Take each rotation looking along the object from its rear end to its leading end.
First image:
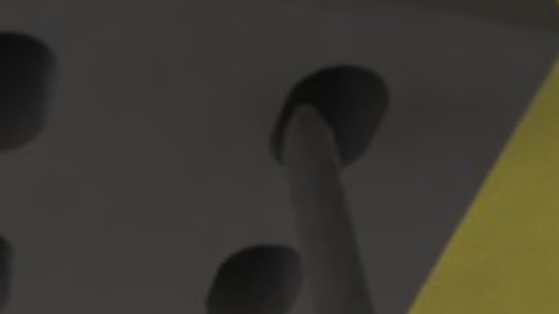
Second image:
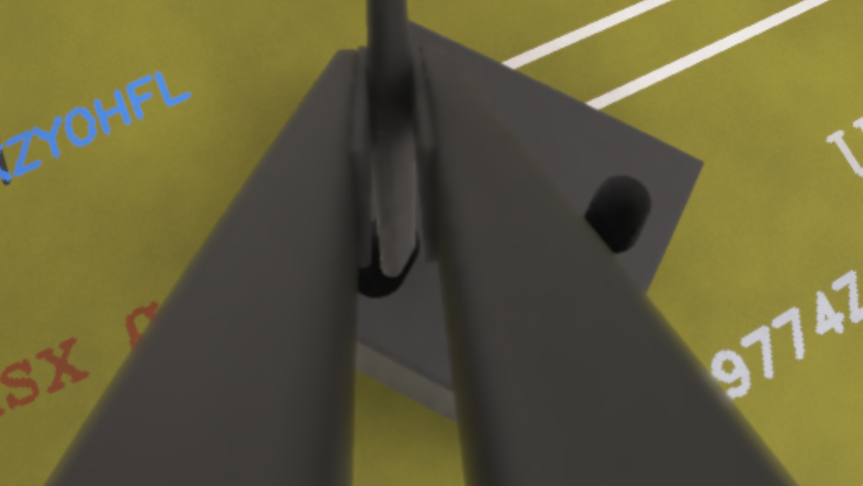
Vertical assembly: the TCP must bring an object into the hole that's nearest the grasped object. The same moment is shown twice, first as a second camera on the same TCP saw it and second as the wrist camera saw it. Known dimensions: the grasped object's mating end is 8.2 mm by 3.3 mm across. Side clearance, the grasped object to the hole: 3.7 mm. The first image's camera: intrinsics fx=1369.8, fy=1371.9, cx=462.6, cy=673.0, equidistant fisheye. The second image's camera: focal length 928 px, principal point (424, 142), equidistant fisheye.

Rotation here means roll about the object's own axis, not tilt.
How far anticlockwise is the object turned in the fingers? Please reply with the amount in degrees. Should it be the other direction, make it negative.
-32
